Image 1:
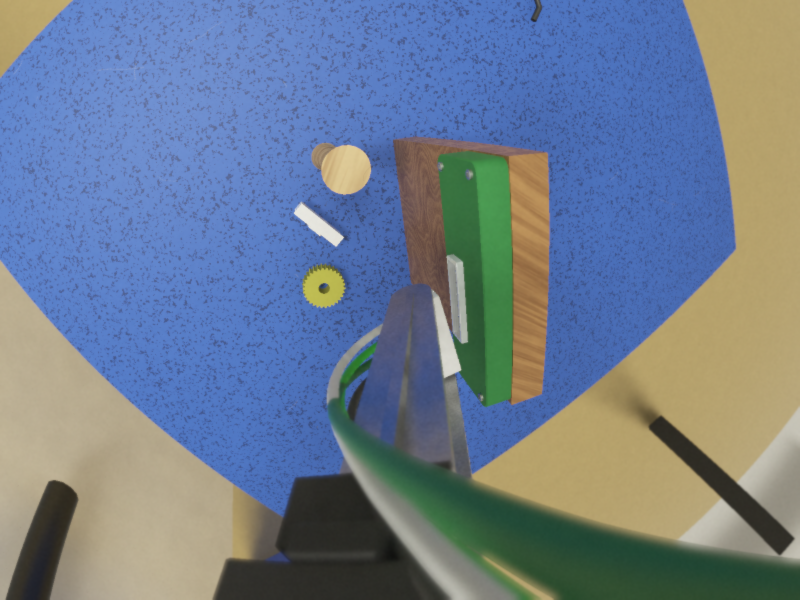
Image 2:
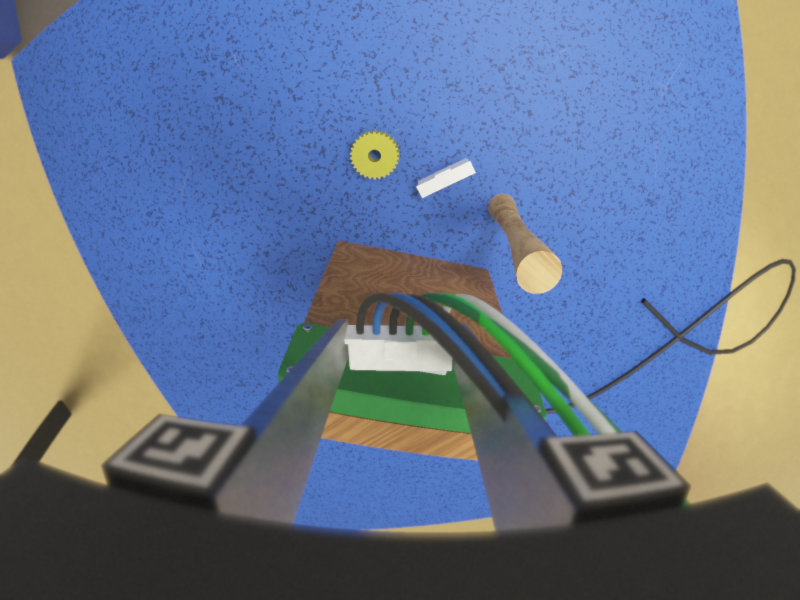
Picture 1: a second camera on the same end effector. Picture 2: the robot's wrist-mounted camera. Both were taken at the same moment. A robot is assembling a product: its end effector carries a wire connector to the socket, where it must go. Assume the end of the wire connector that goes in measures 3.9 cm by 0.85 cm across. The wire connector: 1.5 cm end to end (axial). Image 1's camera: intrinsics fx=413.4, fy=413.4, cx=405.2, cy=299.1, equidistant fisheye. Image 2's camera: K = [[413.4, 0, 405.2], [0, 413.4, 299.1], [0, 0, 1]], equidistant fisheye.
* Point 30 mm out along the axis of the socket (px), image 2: (414, 297)
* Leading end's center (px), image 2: (400, 363)
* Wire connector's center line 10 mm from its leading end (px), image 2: (401, 343)
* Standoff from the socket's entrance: 12 mm
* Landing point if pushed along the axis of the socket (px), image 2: (395, 386)
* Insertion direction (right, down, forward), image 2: [-0.20, 0.84, 0.51]
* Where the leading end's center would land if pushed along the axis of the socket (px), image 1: (474, 324)
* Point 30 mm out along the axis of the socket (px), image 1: (393, 315)
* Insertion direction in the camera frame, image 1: [0.95, -0.23, 0.20]
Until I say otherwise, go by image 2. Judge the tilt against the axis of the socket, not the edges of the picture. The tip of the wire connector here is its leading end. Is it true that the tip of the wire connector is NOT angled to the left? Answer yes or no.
yes
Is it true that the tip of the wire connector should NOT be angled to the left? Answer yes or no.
no
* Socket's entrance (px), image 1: (454, 300)
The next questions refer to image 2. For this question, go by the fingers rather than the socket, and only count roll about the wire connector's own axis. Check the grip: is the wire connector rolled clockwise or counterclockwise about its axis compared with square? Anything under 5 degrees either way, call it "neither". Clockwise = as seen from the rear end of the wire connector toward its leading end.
neither
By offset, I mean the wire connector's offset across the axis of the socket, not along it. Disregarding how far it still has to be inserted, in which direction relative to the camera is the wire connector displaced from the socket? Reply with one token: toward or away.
toward
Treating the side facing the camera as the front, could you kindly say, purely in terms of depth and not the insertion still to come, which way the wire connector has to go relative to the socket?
Toward the back
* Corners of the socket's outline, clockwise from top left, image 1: (447, 259), (455, 265), (460, 340), (453, 331)
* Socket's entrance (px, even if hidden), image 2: (400, 353)
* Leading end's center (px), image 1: (447, 331)
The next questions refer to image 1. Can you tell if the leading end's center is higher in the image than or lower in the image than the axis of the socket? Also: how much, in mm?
Lower, 12 mm
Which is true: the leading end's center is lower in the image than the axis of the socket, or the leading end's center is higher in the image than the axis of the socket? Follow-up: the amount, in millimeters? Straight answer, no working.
Lower, 12 mm
